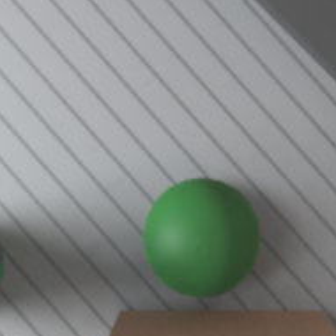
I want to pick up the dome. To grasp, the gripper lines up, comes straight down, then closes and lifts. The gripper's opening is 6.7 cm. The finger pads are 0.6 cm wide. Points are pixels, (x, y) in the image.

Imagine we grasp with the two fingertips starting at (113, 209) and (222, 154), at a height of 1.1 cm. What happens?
The fingers miss it, and close on air.
